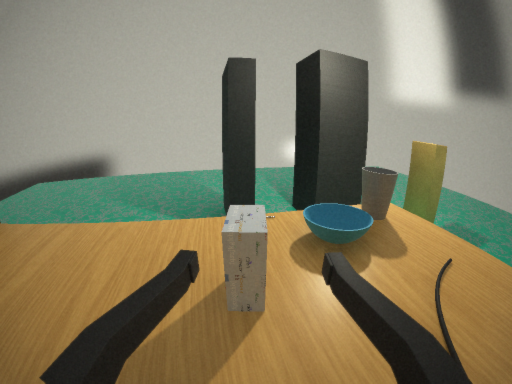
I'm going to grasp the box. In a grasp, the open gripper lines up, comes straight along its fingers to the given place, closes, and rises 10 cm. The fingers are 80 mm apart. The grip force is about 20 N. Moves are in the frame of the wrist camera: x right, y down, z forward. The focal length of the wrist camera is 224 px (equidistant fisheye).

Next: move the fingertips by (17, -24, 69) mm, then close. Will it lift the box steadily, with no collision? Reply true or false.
false

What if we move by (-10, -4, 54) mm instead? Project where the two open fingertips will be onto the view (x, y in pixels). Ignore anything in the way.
(202, 237) and (294, 239)

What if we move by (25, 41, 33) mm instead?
(241, 295) and (336, 293)
